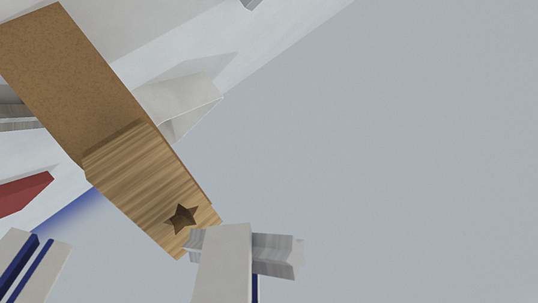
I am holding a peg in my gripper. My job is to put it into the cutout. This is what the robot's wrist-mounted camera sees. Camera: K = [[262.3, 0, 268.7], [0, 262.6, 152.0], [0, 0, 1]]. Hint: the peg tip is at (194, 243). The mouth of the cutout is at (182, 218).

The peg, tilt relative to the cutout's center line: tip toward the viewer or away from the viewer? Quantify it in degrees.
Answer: 14.6° away
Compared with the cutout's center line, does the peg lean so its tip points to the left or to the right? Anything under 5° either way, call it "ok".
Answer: Left
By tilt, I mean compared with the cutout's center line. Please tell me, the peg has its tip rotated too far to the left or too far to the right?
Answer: Too far to the left.
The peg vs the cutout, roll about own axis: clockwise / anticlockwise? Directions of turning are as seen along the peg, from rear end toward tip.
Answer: Clockwise
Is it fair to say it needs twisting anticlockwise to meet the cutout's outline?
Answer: Yes
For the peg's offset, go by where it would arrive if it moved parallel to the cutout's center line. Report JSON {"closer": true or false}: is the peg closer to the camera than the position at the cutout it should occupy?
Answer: {"closer": false}
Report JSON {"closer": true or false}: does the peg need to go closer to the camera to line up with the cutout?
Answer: {"closer": true}
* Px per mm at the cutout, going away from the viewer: 1.4
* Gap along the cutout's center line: 15.8 mm
